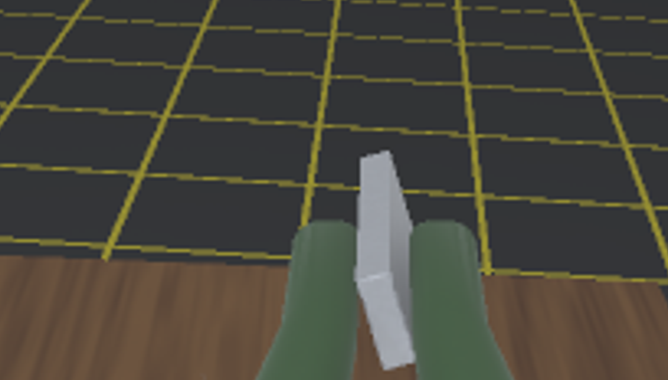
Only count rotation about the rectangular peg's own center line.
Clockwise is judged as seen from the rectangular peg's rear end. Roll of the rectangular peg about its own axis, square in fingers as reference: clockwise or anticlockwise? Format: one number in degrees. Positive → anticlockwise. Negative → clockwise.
16
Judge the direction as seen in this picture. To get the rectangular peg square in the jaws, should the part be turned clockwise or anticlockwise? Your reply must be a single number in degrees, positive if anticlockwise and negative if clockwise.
-16
